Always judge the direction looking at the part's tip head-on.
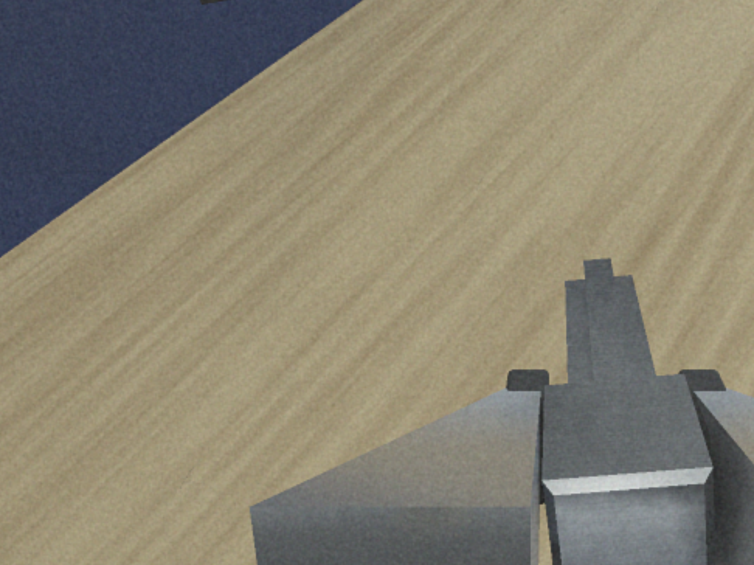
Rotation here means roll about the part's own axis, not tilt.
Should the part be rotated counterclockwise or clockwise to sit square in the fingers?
Counterclockwise
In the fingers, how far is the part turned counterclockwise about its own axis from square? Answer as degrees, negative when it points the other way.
-6
